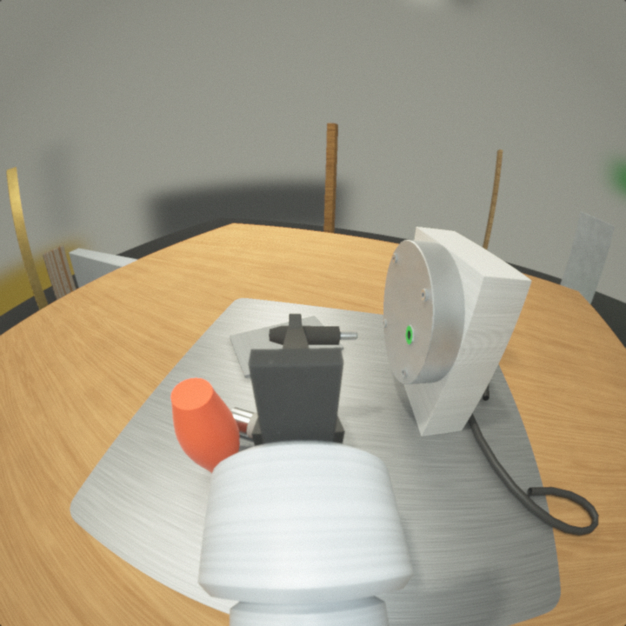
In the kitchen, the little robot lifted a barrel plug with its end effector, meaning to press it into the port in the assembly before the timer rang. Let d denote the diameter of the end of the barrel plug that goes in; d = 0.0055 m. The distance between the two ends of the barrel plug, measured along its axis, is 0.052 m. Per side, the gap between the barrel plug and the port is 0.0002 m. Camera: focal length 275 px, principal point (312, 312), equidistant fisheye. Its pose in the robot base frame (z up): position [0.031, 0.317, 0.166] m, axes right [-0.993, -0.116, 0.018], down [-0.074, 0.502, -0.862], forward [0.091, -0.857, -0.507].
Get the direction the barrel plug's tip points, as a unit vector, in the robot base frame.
[-0.99, -0.13, 0.00]
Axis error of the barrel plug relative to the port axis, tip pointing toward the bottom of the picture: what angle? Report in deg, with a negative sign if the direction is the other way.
-0.2
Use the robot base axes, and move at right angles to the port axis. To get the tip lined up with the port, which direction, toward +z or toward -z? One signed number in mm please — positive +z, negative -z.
0.1
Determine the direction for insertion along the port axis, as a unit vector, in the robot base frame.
[-0.99, -0.13, 0.00]
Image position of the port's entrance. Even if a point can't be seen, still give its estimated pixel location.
(409, 335)
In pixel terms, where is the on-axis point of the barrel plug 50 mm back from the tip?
(272, 335)
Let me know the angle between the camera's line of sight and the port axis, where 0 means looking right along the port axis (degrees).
68.8°
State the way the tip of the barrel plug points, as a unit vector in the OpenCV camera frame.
[1.00, 0.01, 0.02]
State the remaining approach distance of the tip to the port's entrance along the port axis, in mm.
33.1 mm
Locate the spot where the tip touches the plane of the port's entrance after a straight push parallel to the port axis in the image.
(409, 335)
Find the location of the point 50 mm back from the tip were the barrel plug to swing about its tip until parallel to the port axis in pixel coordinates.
(272, 334)
